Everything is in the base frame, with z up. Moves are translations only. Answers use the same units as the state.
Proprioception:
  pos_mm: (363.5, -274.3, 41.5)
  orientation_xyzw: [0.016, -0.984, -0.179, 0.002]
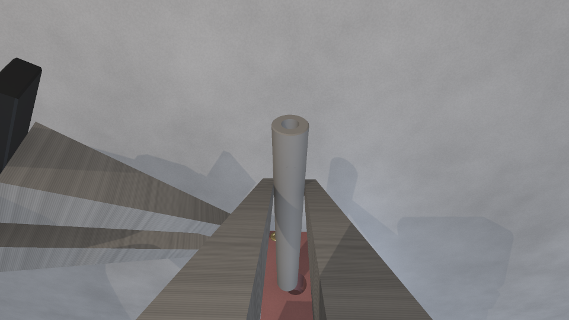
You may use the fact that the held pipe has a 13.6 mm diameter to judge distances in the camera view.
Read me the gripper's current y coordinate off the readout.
-274.3
